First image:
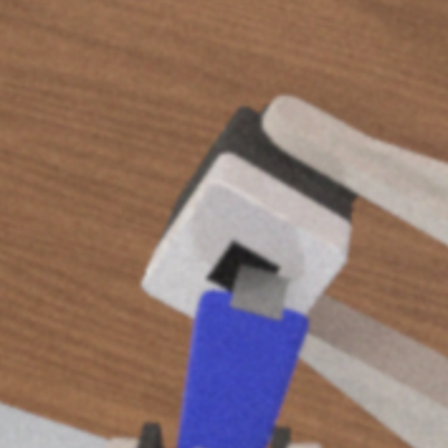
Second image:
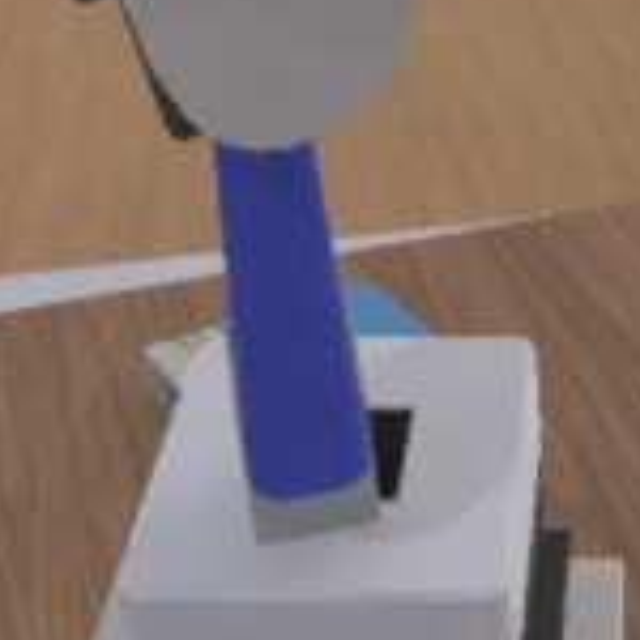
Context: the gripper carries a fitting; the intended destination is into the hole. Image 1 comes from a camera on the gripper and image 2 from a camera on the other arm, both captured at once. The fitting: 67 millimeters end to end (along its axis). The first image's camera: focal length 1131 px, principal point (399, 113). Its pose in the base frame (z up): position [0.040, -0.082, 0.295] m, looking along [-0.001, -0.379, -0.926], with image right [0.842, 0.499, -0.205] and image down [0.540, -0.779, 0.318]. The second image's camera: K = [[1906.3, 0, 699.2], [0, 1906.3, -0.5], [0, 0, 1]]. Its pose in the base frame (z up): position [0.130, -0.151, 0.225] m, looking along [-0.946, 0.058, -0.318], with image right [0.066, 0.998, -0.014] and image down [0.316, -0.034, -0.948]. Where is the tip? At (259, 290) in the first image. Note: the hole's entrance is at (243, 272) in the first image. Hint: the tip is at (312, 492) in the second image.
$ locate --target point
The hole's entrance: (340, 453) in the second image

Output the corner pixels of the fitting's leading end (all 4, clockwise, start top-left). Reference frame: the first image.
(241, 263), (289, 276), (277, 316), (229, 303)
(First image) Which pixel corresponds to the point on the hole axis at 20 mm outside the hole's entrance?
(217, 366)
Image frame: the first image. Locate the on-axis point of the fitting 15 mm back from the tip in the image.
(242, 359)
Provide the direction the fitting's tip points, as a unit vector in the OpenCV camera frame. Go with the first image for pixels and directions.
[0.03, -0.42, 0.91]
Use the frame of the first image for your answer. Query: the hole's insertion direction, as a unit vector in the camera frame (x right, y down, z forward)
[0.03, -0.42, 0.91]
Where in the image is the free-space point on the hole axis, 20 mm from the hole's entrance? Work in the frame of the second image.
(303, 167)
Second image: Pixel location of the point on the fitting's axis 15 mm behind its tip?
(282, 280)
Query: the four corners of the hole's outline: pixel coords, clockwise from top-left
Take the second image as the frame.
(286, 407), (415, 407), (397, 502), (260, 502)
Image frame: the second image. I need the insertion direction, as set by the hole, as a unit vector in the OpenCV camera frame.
[0.00, 0.86, 0.51]
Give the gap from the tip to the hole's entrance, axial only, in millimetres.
0 mm
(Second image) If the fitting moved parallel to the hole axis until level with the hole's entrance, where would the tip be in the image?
(312, 494)
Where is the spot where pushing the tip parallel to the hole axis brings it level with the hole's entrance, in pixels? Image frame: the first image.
(259, 289)
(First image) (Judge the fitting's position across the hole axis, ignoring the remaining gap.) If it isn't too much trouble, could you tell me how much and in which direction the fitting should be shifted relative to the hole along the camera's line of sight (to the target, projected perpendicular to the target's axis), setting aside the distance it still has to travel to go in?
2 mm toward the camera
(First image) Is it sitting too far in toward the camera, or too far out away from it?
Too far out away from it
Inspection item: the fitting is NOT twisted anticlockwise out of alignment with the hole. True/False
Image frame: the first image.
False
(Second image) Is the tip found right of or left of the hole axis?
left
